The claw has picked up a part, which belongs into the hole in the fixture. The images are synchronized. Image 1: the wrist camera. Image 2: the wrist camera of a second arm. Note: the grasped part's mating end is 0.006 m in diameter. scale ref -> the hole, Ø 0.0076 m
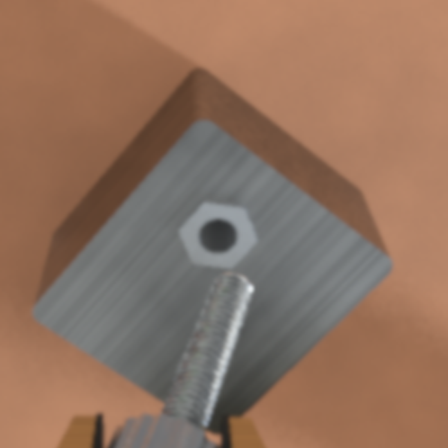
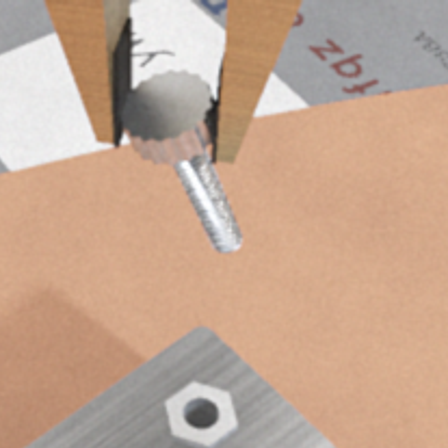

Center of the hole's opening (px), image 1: (218, 236)
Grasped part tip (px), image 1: (233, 287)
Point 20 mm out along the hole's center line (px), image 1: (223, 291)
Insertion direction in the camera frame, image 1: [-0.01, -0.40, 0.92]
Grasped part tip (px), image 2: (227, 240)
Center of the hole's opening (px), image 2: (201, 413)
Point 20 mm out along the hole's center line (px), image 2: (207, 358)
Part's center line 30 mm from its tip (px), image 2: (179, 136)
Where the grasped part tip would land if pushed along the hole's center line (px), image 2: (212, 363)
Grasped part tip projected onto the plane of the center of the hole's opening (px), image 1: (221, 176)
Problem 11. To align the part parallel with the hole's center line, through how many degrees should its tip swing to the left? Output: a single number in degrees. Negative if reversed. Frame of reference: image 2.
18
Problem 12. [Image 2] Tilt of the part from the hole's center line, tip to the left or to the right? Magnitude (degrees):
Right, 18 degrees
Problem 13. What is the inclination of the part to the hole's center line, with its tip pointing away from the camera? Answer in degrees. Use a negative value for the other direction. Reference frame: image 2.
8
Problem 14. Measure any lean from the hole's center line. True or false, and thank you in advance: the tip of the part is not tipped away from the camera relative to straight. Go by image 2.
False
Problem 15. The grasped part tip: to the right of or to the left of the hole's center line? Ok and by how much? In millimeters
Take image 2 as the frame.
Right, 1.2 mm
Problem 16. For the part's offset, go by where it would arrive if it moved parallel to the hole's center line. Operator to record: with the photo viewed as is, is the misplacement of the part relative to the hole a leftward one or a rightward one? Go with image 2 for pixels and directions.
Rightward
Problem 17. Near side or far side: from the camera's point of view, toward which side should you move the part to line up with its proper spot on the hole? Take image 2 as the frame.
Near side
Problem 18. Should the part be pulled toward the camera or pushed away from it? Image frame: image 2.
pulled
